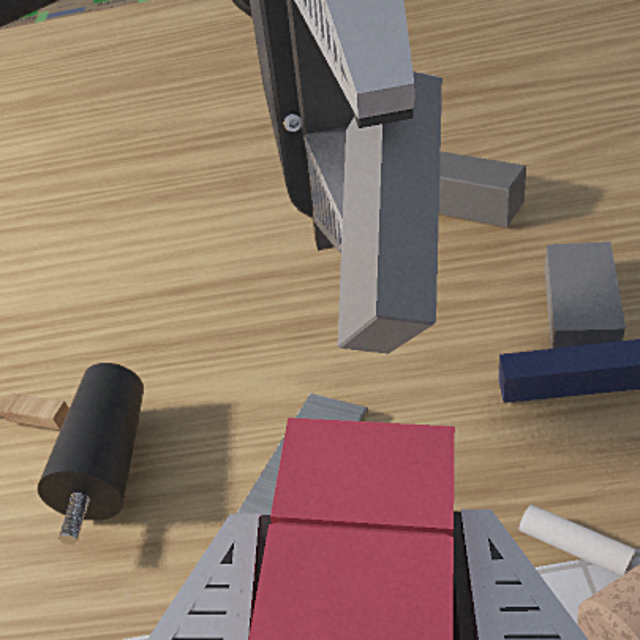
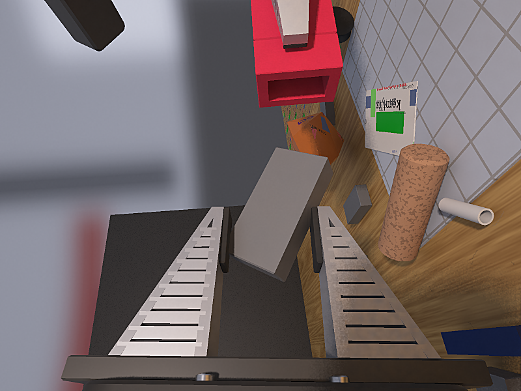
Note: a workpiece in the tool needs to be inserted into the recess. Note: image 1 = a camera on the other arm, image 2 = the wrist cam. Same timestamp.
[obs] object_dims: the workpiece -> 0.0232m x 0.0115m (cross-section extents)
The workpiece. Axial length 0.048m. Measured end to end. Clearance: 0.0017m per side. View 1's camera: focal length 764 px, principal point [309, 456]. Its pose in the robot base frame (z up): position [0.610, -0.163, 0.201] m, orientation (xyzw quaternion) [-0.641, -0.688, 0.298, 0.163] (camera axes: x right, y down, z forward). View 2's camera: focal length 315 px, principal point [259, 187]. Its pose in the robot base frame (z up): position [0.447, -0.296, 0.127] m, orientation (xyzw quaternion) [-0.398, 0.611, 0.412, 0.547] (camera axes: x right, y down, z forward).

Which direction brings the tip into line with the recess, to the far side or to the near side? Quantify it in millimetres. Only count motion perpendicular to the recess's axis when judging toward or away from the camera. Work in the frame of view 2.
0 mm
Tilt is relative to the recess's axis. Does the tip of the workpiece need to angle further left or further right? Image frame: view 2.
Further left
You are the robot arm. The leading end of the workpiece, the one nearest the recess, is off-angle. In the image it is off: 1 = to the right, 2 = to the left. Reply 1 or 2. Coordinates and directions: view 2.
1
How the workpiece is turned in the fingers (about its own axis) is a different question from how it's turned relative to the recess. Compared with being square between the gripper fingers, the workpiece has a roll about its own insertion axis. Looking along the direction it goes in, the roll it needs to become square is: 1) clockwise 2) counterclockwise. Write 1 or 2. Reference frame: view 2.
1
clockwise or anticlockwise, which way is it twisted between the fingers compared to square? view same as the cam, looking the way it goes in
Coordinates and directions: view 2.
anticlockwise
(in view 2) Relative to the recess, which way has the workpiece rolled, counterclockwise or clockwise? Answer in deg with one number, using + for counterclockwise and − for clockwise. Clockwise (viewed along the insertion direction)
+21.2
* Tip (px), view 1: [383, 337]
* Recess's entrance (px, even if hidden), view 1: [370, 489]
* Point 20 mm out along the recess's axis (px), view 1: [378, 397]
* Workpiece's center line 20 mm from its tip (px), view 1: [386, 238]
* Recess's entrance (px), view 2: [297, 89]
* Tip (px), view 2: [304, 159]
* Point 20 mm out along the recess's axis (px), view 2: [302, 127]
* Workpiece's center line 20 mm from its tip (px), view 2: [284, 200]
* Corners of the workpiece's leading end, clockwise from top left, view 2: [277, 147], [327, 157], [332, 171], [285, 161]
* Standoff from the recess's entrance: 35 mm
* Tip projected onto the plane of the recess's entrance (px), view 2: [296, 89]
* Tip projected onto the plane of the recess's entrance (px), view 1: [370, 487]
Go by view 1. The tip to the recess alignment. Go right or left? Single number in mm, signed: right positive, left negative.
0
